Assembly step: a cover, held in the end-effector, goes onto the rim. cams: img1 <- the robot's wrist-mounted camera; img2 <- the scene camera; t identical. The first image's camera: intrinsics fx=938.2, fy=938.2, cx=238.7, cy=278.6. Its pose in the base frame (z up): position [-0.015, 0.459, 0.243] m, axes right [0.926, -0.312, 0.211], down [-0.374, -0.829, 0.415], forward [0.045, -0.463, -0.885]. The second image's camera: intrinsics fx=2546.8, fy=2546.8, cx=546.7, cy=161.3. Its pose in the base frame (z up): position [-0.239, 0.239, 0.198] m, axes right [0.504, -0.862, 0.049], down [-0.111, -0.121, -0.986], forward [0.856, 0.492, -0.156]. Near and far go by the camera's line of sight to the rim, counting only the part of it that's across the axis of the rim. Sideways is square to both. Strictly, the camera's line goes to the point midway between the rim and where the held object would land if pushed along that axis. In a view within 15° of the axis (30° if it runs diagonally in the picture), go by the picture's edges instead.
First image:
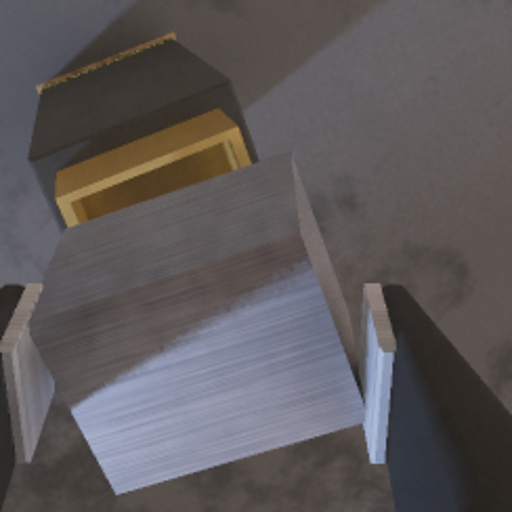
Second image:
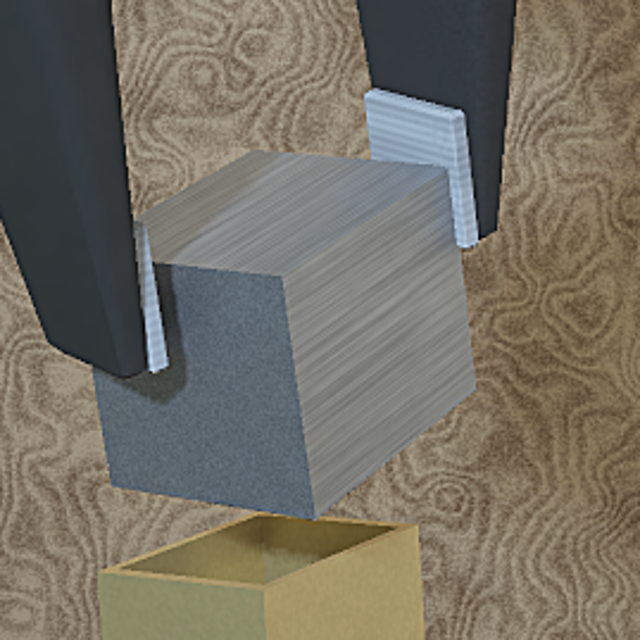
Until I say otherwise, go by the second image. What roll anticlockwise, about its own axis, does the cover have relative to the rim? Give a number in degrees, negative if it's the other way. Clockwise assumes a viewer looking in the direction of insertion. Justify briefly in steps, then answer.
Across its leading end, its midline runs from (201, 424) to (400, 454)
Matched to the rim, that would run from (203, 423) to (399, 455)
So it's rolled about 1° anticlockwise
So: +1
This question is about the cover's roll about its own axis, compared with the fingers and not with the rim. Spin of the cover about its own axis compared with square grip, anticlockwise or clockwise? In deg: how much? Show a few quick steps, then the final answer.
Across its leading end, its midline runs from (201, 424) to (400, 454)
Square in the fingers, that would run from (230, 409) to (372, 471)
So it's rolled about 20° anticlockwise
So: 20° anticlockwise
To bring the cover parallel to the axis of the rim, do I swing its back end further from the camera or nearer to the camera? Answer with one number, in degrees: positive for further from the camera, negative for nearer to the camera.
+13
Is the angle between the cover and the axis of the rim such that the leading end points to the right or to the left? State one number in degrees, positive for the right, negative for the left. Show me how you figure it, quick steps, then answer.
Leading end at (299, 438)
20 mm back along its center line: (275, 272)
If it were straight, that would be at (287, 261)
The difference has a component of 13.0 px to the left
At about 9.14 px/mm, that's 13.0 / 9.14 = 1.4 mm
Its back end leans asin(1.4 / 20) = 4° that way, so its leading end points to the right
So: +4
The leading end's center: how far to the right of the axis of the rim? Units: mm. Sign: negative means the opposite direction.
+4.9
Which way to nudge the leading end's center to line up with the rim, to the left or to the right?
Left
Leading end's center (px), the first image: (209, 270)
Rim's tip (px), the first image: (173, 229)
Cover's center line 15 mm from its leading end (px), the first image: (205, 321)
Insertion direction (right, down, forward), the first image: [-0.17, -0.31, 0.93]
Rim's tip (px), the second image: (261, 547)
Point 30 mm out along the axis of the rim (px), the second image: (244, 282)
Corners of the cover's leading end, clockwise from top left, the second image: (111, 488), (284, 366), (476, 392), (316, 522)
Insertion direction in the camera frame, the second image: [0.05, 0.99, 0.10]
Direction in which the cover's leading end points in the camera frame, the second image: [0.10, 0.94, 0.32]
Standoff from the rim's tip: 12.1 mm
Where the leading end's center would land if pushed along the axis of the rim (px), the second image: (305, 545)
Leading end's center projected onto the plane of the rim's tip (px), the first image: (198, 247)
